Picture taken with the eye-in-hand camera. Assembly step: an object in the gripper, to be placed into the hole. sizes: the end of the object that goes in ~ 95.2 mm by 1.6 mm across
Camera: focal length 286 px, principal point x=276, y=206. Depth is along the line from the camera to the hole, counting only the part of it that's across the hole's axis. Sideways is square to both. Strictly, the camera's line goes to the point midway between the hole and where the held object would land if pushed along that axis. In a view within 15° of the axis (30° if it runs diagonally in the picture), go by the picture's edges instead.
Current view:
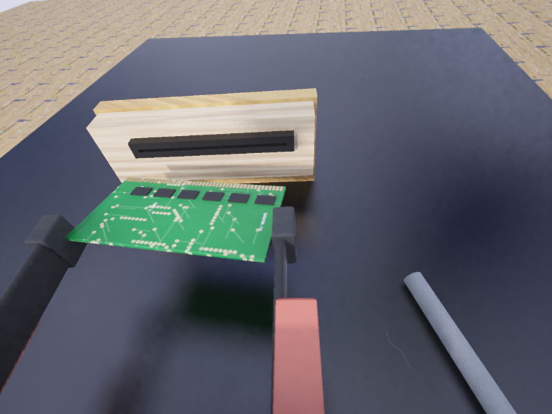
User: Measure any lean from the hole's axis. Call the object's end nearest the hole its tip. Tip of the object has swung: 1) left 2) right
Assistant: 2
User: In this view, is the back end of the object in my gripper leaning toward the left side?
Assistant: Yes
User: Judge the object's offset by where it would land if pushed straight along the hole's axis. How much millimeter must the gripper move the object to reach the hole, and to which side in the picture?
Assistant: 1.1 mm to the left
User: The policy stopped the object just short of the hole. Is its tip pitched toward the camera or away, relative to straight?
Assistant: Its tip is pitched away from the camera.
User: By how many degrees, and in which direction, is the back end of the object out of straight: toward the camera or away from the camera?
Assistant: 3.8°, toward the camera
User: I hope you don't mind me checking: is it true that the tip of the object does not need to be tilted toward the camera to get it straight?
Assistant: No
